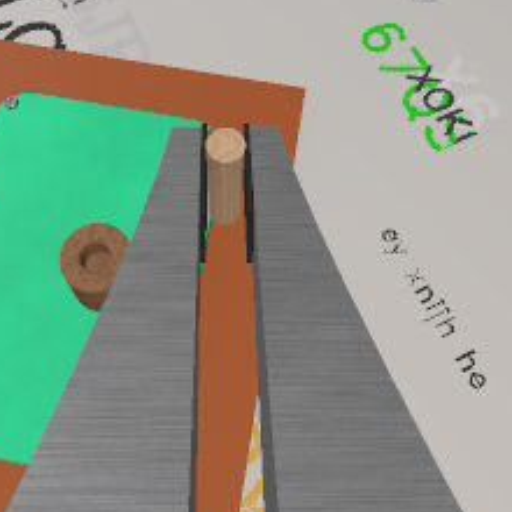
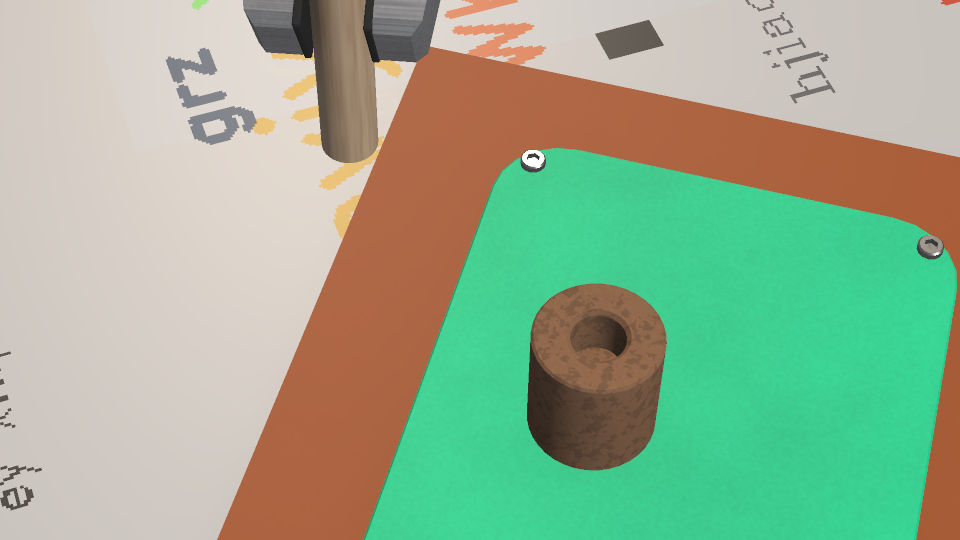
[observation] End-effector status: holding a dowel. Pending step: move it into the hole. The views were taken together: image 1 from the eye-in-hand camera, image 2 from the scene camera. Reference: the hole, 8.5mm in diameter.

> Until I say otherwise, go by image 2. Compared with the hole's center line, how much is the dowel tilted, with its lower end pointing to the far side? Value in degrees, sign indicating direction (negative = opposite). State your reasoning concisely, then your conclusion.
If it were straight, the dowel would be seen about 42° from end-on
It's seen about 42° from end-on
Its back end leans 42 - 42 = 0°
Answer: 0
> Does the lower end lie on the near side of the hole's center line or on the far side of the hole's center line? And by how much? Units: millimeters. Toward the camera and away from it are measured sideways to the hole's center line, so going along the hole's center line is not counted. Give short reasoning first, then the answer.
Image 2: lower end at (349, 141), hole at (598, 335)
Image 1: lower end at (224, 209), hole at (95, 256)
Let g be the gap along the axis, d the offset away from image 2's camera, and s the offset to the right in image 2
s ≈ -35.6 mm
In image 2 it looks 22.7 mm out along the axis: 0.59 g + 0.8 d + 0.08 s = 22.7
In image 1 it looks -3.0 mm out along the axis: 0.34 g - 0.87 d + 0.36 s = -3.0
Solving: g = 38.3 mm, d = 3.7 mm
Answer: Far side, 3.7 mm
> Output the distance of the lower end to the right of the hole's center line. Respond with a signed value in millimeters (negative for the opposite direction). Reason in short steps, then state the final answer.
Lower end at (349, 141), hole at (598, 335)
Gap along the axis ≈ 38.4 mm
Pushed straight in, it lands at (361, 312)
Its miss has a component of 237.8 px left
Scale that way ≈ 6.69 px/mm
Offset = 237.8 / 6.69 = 35.5 mm
Answer: -35.5
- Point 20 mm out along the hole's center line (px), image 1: (84, 232)
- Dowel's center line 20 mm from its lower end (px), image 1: (225, 174)
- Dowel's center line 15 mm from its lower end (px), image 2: (344, 63)
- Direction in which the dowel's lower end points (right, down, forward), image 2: [-0.01, 0.61, 0.79]
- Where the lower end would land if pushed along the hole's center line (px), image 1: (223, 260)
